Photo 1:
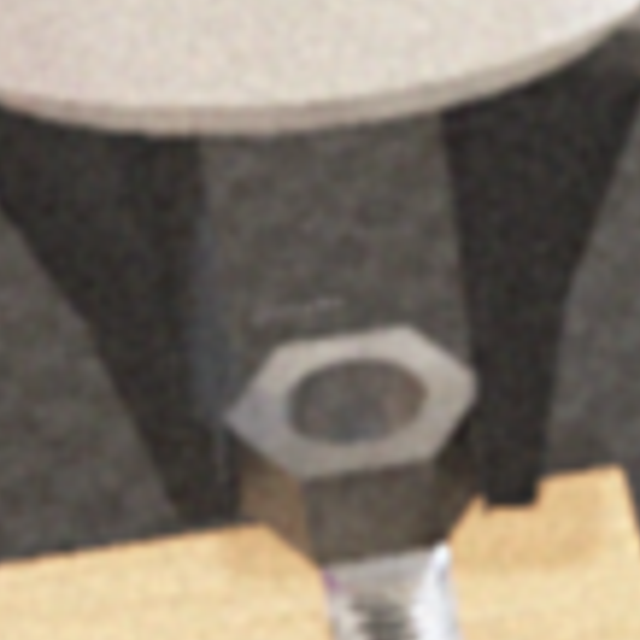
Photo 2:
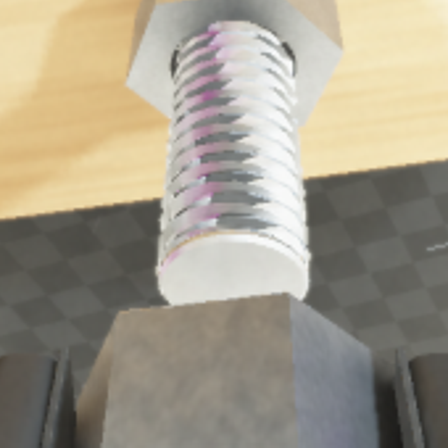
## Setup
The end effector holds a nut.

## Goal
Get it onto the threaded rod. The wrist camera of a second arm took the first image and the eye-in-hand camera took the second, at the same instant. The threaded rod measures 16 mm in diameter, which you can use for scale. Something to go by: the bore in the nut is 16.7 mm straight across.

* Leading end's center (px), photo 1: (370, 493)
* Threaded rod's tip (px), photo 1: (381, 549)
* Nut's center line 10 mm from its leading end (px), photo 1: (358, 425)
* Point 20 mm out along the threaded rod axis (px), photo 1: (357, 416)
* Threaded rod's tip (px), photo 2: (233, 285)
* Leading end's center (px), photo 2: (232, 379)
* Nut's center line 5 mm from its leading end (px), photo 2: (232, 442)
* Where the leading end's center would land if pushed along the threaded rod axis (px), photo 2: (232, 285)
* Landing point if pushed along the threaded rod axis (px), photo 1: (381, 549)
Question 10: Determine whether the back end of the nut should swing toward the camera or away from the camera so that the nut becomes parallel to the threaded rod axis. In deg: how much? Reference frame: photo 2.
0 degrees
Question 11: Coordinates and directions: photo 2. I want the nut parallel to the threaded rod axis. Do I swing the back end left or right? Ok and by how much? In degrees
0 degrees
